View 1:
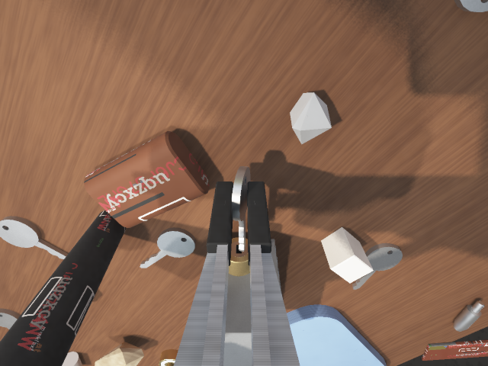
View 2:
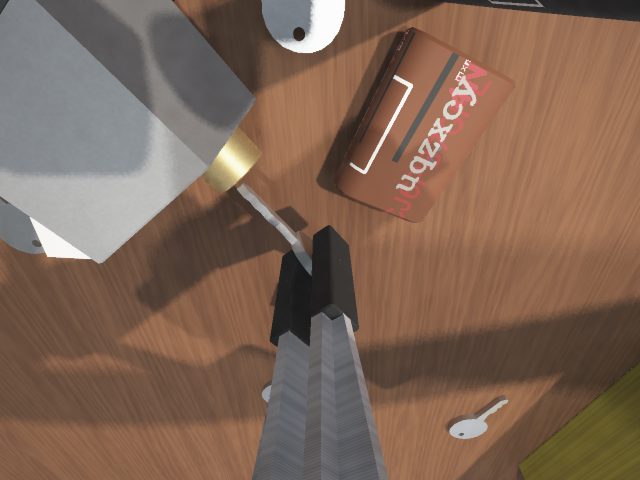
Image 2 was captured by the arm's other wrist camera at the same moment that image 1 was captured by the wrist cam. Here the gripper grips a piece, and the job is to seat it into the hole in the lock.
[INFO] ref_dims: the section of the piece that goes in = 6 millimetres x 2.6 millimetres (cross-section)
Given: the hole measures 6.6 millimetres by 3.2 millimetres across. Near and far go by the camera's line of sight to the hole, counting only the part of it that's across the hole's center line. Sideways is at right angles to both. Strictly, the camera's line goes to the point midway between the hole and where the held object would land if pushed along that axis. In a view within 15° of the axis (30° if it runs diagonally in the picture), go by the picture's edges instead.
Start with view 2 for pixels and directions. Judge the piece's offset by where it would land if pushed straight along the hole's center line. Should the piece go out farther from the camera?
Yes
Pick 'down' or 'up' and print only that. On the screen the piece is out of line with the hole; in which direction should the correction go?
up
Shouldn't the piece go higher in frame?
Yes
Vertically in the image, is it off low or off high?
Low
